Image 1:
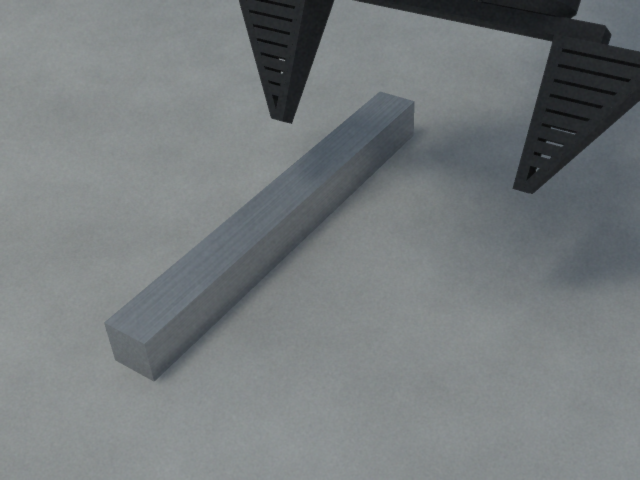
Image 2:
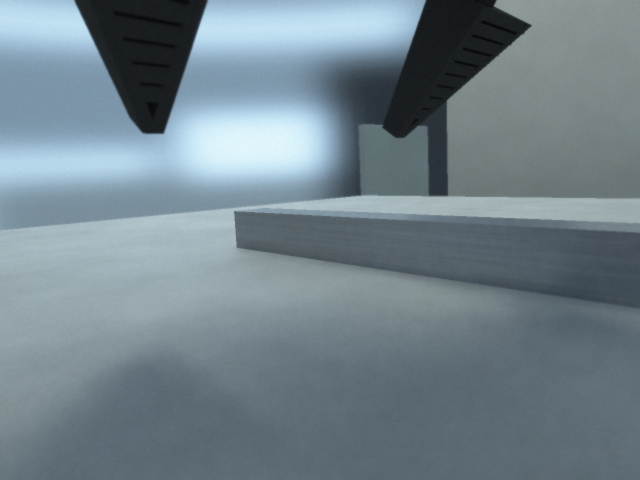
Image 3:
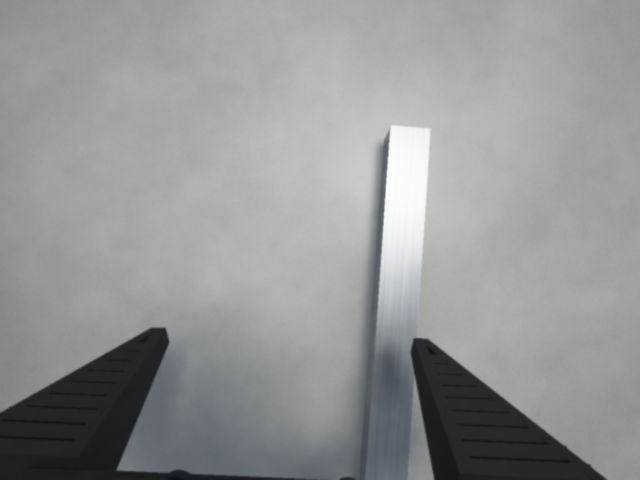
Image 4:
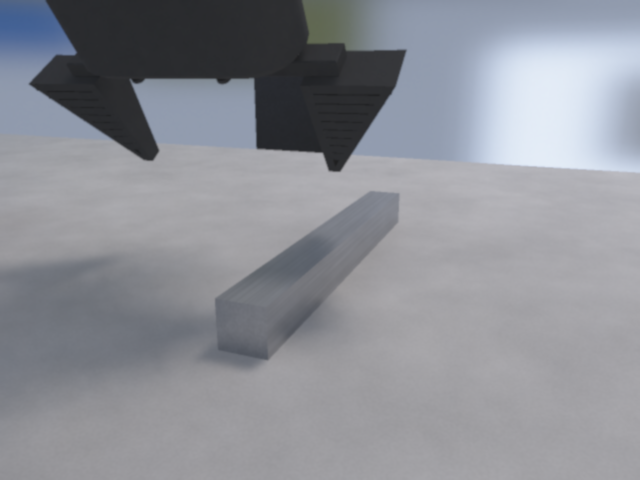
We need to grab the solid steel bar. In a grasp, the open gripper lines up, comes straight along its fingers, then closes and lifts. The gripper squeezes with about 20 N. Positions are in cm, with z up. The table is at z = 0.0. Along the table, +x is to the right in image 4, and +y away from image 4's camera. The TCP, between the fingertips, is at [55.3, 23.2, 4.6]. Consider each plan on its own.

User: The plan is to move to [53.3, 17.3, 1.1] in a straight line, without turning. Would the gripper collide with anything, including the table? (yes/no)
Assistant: yes

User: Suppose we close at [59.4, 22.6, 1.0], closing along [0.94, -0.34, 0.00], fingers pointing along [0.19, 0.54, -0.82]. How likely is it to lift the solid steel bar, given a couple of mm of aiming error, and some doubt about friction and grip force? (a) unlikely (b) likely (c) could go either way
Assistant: b

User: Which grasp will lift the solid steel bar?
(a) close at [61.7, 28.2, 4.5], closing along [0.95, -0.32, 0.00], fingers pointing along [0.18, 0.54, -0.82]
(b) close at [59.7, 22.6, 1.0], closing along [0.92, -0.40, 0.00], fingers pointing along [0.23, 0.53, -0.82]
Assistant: (b)

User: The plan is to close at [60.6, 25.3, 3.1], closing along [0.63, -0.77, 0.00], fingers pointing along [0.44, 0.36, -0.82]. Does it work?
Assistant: No.

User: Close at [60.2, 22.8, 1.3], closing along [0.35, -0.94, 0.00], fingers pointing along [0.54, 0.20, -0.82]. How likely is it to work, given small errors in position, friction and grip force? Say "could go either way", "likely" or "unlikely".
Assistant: could go either way
